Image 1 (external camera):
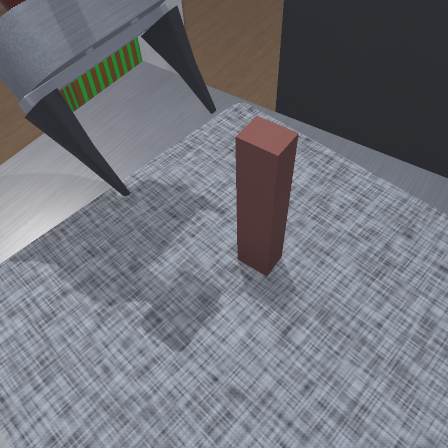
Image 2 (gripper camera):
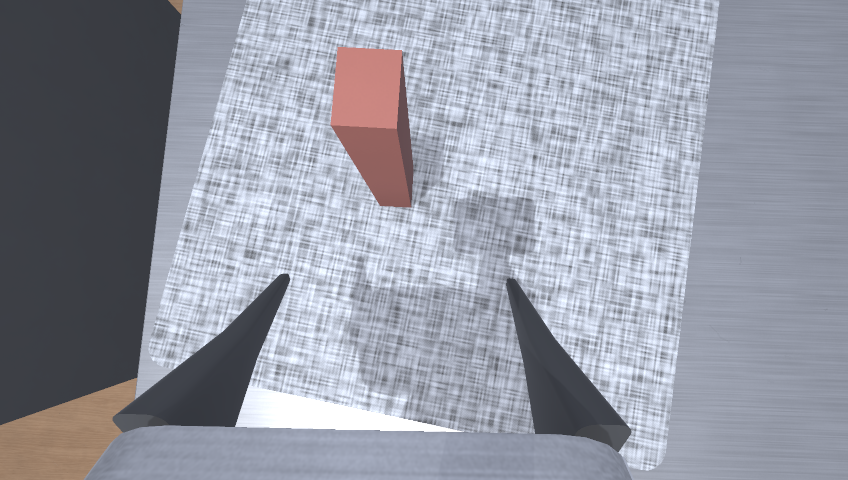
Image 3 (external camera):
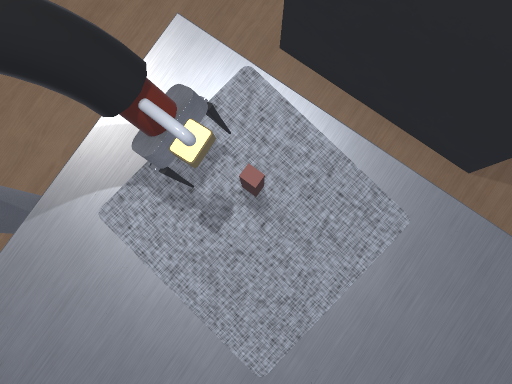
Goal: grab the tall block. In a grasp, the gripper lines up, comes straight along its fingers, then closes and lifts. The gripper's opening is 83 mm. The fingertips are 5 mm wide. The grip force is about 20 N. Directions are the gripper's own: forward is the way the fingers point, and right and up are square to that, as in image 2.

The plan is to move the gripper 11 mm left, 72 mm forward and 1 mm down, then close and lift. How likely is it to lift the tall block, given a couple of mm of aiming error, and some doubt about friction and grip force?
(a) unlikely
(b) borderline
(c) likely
b

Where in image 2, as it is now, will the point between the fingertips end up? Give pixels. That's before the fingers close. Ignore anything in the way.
(389, 196)

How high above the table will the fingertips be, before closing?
29 mm
